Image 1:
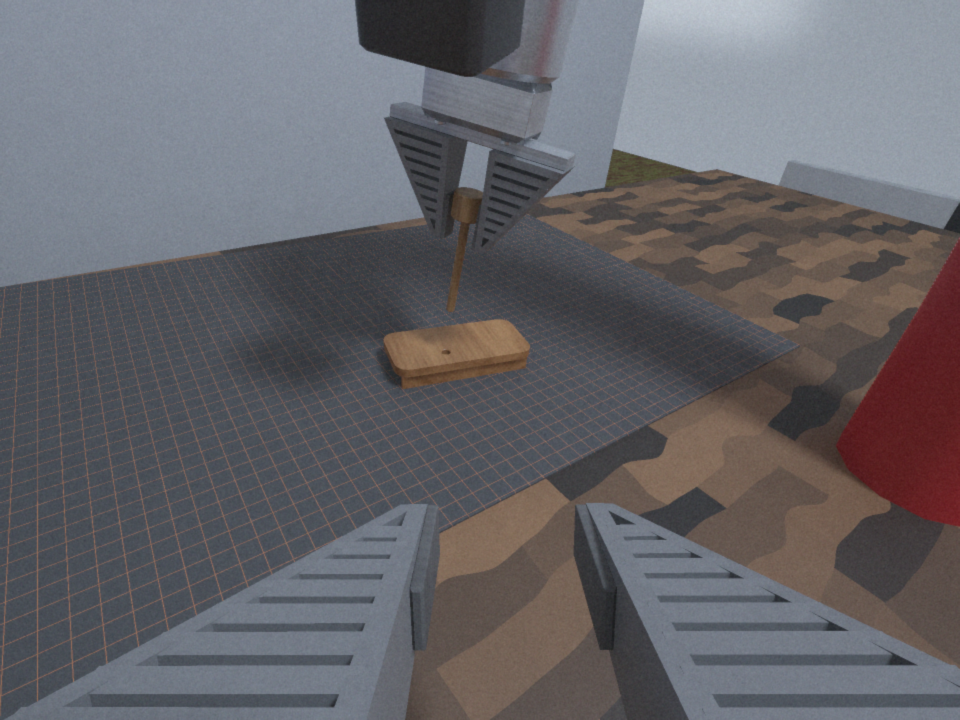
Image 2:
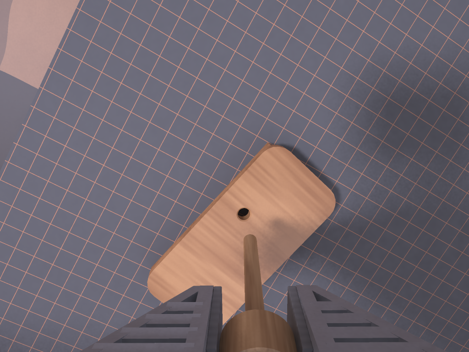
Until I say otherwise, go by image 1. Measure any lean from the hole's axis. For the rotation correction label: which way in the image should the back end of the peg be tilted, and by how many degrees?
Left, 6°
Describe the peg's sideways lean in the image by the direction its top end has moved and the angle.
Right, 6°
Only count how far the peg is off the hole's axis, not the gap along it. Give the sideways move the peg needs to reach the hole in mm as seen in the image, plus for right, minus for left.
-1.2 mm
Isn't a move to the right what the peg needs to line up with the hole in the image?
No
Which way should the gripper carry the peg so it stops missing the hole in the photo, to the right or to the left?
It should carry it to the left.
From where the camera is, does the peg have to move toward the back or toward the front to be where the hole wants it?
back
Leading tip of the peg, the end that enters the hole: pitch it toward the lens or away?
Toward the lens
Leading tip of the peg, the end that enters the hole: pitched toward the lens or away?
Away
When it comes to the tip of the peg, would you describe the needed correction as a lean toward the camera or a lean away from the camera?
Toward
